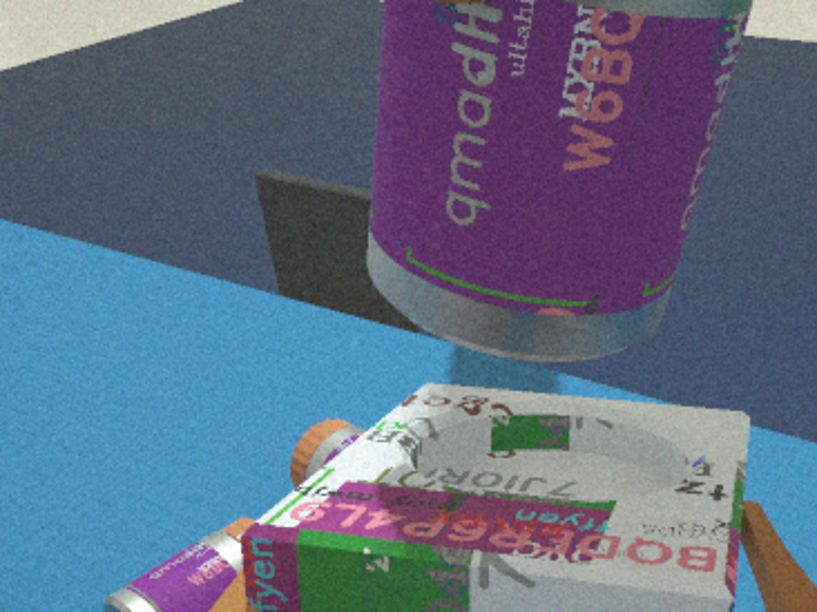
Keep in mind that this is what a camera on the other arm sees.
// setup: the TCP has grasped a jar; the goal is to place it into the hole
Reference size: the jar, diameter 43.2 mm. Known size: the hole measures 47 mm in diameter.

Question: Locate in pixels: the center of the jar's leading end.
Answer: (515, 290)
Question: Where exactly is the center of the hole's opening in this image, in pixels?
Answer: (550, 444)
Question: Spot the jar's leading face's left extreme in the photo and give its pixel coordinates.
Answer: (381, 268)
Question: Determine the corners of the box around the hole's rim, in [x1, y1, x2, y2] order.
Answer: [411, 404, 690, 497]
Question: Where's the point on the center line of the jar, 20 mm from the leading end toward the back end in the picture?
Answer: (539, 153)
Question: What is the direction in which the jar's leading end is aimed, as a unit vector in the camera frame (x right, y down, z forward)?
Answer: [-0.16, 0.75, 0.64]
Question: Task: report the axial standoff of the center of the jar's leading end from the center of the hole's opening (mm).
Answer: 28
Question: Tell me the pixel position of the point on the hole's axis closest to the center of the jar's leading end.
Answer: (557, 277)
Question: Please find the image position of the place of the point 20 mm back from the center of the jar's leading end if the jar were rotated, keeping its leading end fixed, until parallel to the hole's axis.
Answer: (518, 143)
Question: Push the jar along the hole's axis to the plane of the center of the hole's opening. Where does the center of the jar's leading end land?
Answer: (511, 469)
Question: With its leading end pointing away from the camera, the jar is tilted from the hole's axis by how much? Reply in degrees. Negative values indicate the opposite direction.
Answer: 15.5
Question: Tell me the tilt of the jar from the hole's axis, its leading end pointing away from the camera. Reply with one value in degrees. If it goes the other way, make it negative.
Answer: 15.5
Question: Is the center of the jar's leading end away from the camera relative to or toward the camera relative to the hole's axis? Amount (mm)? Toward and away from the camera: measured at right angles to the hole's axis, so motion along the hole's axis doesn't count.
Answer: 12 mm toward
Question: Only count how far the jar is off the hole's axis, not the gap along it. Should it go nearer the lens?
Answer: No
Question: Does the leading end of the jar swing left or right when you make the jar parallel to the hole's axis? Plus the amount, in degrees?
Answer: 8.4° right
